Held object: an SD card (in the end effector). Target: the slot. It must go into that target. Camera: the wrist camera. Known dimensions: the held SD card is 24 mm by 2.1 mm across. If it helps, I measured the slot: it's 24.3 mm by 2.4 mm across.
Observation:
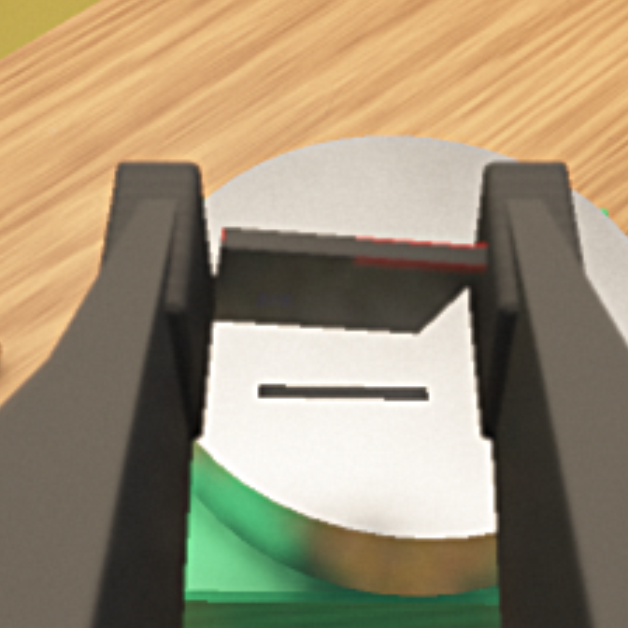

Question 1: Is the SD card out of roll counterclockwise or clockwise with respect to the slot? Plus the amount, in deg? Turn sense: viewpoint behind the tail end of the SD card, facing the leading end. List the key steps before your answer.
Across its leading end, its midline runs from [209, 312] to [418, 326]
Matched to the slot, that would run from [209, 312] to [418, 326]
So it's rolled about 0°
Answer: 0 degrees
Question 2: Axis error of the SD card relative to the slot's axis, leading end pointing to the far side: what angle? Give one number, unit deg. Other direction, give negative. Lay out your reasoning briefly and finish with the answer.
If it were straight, the SD card would be seen about 40° from end-on
It's seen about 13° from end-on
Its tail end leans 40 - 13 = 27° to the near side, so its leading end points to the far side
Answer: 27
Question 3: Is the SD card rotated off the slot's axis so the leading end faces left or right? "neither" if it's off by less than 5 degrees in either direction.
left
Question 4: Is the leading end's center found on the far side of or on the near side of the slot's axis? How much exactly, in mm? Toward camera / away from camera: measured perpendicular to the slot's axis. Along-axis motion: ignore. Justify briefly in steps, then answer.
Leading end at [315, 319], slot at [343, 392]
Gap along the axis ≈ 33.8 mm
Pushed straight in, it lands at [307, 481]
Its miss has a component of 90.7 px to the near side
Scale that way ≈ 5.95 px/mm
Offset = 90.7 / 5.95 = 15.2 mm
Answer: 15.2 mm to the near side
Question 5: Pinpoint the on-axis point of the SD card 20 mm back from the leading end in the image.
[339, 278]
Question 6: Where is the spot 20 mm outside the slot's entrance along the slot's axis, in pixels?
[351, 300]
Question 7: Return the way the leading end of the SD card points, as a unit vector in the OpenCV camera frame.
[-0.14, 0.22, 0.97]
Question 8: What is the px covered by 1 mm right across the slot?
7.0
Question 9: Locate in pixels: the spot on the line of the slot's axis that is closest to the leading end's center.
[357, 226]
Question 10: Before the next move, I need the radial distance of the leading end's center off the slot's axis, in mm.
15.8
